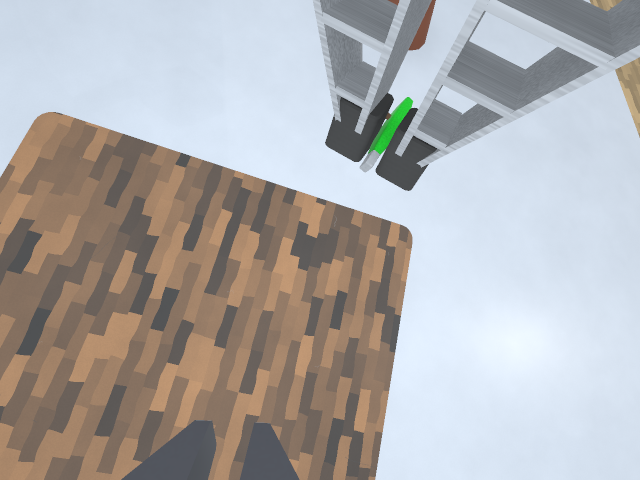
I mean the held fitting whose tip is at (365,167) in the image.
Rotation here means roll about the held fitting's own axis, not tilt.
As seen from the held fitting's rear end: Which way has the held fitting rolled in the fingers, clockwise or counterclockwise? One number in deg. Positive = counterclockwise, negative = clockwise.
18
